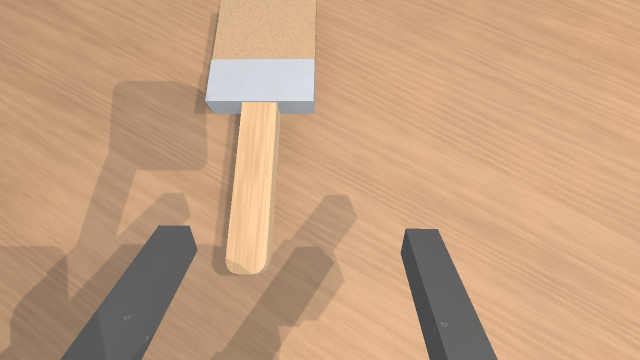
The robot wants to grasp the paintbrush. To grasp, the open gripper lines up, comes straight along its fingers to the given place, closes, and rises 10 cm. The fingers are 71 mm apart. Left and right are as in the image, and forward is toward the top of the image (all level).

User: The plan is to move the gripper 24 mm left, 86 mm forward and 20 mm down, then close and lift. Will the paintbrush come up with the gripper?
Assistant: No.

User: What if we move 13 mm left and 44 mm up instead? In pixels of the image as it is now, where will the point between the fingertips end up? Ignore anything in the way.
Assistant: (212, 213)

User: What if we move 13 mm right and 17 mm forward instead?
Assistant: (333, 189)

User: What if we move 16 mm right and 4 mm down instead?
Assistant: (344, 238)

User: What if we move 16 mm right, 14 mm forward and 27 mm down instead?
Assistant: (340, 210)

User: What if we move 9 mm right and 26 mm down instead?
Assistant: (325, 243)
